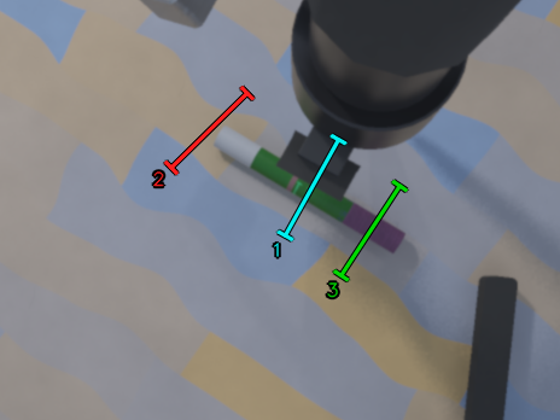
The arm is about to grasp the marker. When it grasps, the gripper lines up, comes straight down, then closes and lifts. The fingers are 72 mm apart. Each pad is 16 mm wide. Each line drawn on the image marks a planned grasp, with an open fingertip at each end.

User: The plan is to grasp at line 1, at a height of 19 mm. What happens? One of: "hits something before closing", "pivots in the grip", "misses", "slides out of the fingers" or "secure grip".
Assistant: misses
